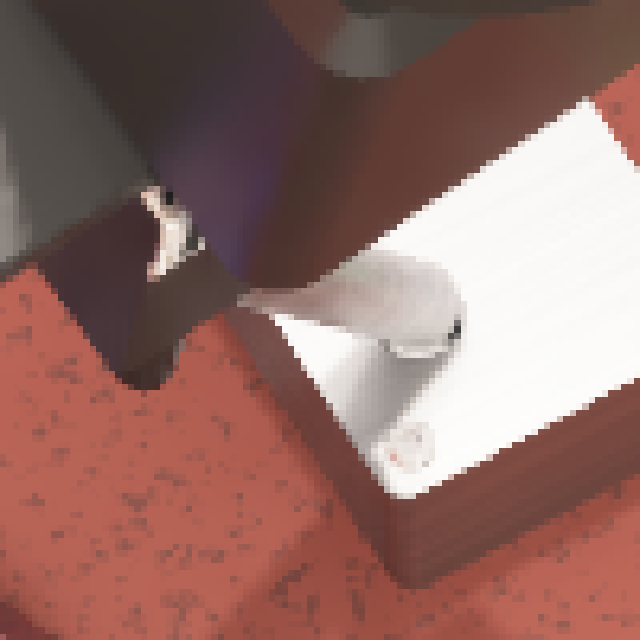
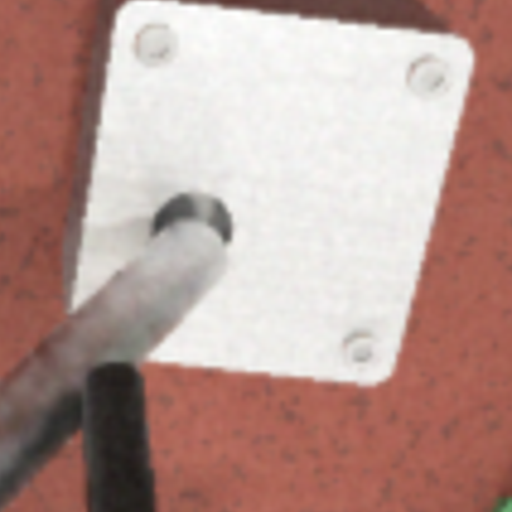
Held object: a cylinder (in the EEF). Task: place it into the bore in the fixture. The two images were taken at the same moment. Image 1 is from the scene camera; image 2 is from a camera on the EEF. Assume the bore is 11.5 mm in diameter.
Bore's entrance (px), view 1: (417,314)
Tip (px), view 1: (419,304)
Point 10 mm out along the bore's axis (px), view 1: (414,275)
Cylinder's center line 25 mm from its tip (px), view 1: (332,280)
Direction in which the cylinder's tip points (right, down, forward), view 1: [0.38, 0.07, 0.92]
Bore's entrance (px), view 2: (192,230)
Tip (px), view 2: (192,255)
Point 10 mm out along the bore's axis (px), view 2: (200,258)
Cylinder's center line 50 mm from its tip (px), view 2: (16,428)
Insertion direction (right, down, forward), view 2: [0.00, -0.43, 0.90]
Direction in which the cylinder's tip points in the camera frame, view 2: [0.48, -0.42, 0.77]
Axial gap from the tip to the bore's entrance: 5.4 mm
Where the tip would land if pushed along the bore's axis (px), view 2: (187,240)
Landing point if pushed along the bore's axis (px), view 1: (421,326)

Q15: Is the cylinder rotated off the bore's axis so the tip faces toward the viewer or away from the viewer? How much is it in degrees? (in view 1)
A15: Away, 19°

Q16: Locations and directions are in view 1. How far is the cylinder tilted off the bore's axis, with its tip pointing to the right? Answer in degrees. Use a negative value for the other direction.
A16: +23

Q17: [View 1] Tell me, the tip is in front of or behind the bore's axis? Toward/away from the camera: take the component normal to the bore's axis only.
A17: In front
